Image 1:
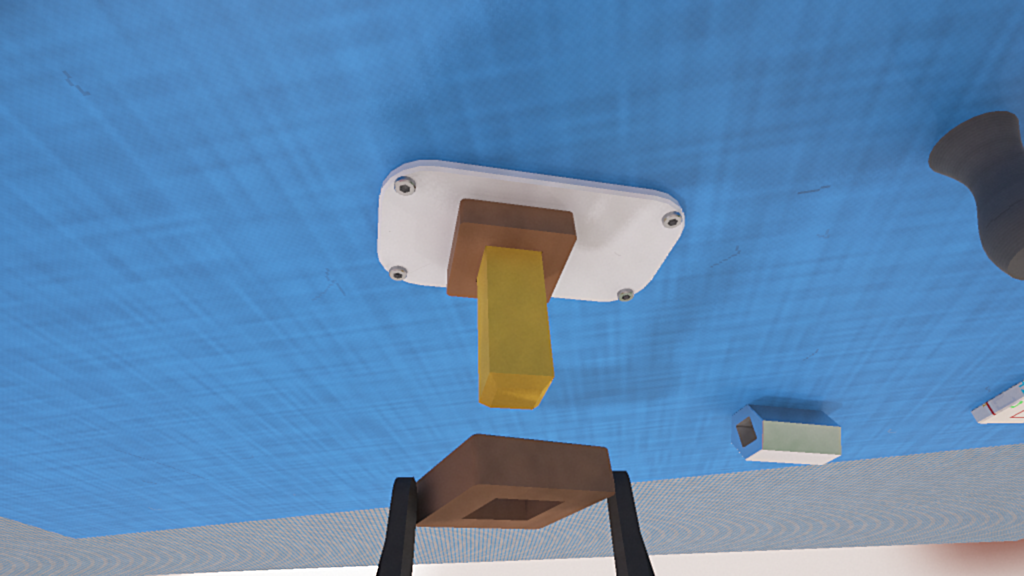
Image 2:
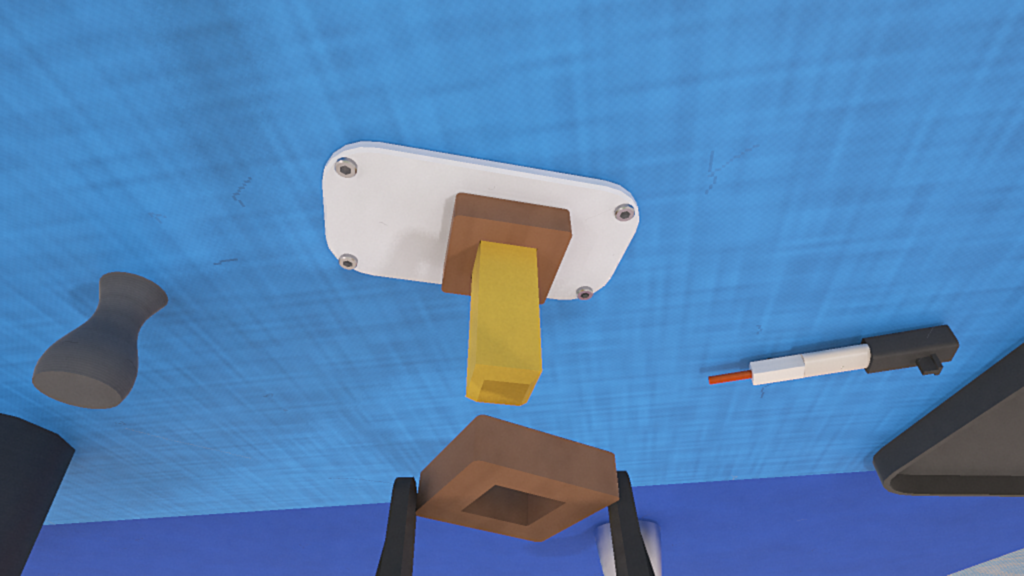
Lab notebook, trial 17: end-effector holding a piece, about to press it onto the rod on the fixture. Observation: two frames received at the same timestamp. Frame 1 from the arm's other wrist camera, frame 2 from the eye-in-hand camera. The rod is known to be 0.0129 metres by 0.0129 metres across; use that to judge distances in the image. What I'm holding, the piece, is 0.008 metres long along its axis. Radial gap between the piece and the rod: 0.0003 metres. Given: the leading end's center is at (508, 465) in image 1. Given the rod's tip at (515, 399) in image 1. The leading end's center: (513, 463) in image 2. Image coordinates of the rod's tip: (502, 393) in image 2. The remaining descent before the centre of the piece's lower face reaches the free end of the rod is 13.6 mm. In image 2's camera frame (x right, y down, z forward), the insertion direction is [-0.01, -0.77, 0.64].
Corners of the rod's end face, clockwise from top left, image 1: (498, 387), (543, 389), (532, 409), (489, 407)
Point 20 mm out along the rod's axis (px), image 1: (521, 502)
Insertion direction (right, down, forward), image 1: [-0.05, -0.79, 0.61]
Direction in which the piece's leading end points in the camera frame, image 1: [-0.09, -0.81, 0.57]
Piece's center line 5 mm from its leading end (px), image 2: (512, 490)
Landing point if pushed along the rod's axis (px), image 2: (513, 396)
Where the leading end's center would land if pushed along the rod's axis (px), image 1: (505, 397)
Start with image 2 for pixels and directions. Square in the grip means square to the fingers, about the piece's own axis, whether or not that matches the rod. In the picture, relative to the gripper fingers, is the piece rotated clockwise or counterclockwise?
It's rotated clockwise.
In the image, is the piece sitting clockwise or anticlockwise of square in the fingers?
clockwise
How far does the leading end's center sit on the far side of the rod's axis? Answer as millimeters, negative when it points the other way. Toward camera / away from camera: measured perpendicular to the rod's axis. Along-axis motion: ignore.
1.1
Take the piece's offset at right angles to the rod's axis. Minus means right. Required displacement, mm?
2.1 mm
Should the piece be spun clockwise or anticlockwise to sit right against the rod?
anticlockwise
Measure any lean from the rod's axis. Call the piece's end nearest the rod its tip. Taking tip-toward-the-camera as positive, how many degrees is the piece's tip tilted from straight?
-2.6 degrees
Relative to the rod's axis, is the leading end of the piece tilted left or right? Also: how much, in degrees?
Right, 2.3 deg
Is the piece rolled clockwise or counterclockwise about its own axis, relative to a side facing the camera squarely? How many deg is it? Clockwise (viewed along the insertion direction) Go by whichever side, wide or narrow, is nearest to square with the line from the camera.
Clockwise, 27.5 deg
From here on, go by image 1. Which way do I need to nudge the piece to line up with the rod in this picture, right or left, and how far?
Right, 2.0 mm
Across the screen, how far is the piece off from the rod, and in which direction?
2.0 mm to the left
